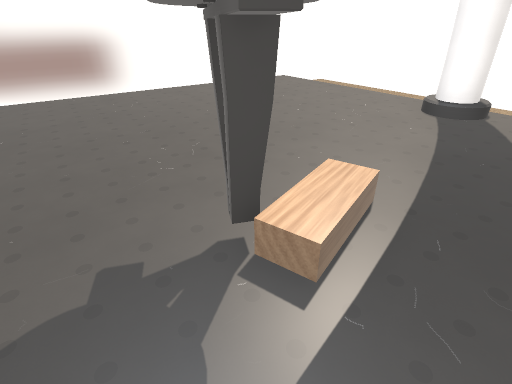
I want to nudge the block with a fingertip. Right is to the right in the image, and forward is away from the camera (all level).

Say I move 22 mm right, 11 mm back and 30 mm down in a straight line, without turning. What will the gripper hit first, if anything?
The block
